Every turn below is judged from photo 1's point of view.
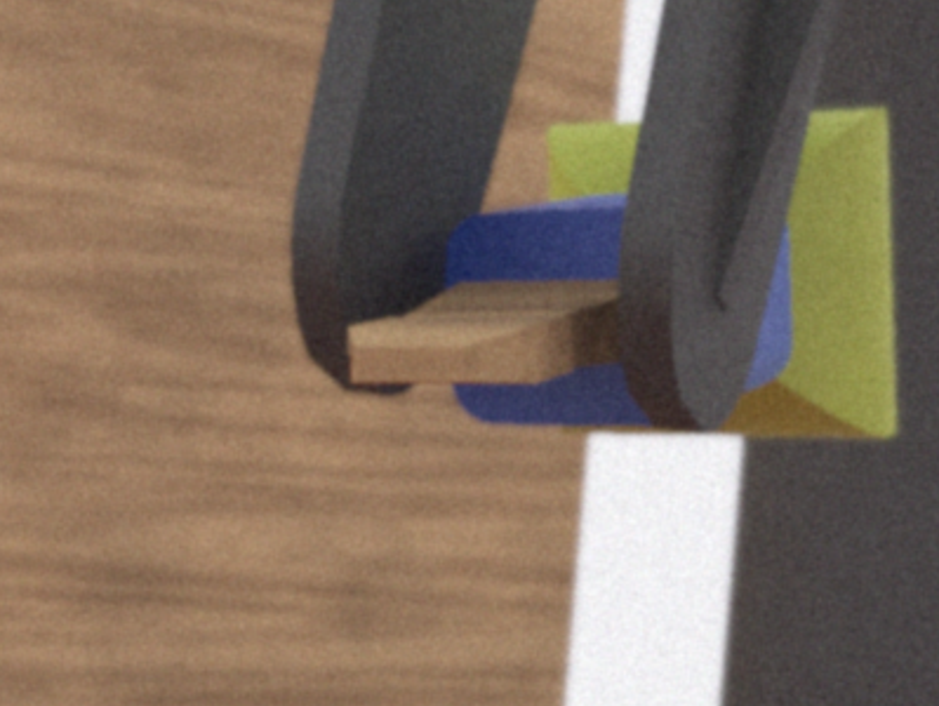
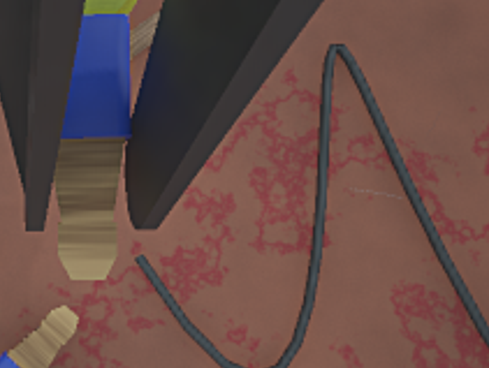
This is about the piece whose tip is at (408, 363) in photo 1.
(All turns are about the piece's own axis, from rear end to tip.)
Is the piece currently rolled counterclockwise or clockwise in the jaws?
Counterclockwise
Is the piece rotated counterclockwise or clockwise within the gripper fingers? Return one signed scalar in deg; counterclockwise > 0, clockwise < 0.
6.0
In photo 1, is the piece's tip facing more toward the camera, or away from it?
Toward
